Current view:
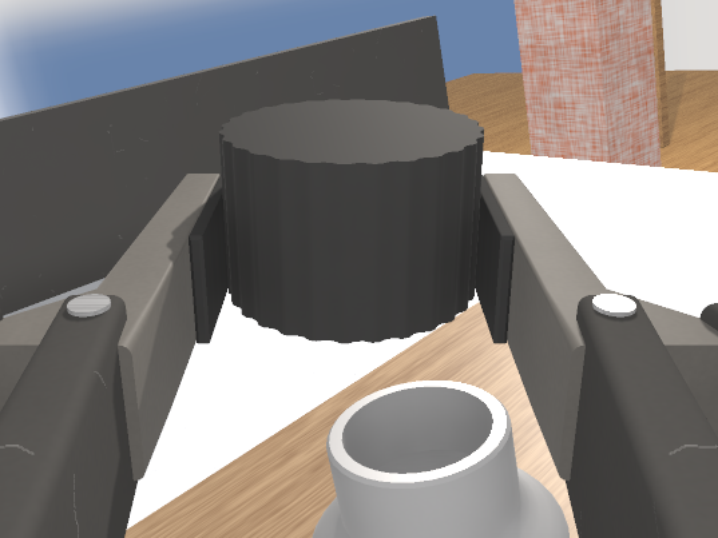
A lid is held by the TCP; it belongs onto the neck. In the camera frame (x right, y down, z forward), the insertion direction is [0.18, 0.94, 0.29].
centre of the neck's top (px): (416, 426)
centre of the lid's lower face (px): (351, 282)
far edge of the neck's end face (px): (406, 382)
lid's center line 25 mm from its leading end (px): (351, 146)
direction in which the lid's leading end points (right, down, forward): [0.00, 0.94, 0.35]
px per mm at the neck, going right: 5.0
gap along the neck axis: 36.4 mm
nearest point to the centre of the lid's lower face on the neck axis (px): (387, 259)
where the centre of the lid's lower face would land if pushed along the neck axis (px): (385, 457)
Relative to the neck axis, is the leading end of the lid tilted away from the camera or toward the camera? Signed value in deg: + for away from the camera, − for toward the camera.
+4
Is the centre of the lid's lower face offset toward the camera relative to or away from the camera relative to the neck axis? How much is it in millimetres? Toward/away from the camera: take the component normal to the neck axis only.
toward, 8.6 mm
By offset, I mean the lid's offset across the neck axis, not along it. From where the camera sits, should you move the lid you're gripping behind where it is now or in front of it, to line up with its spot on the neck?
Behind
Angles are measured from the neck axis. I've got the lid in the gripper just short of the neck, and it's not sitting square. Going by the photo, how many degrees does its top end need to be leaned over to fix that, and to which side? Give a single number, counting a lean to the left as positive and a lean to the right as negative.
10°
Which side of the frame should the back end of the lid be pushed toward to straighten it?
Left
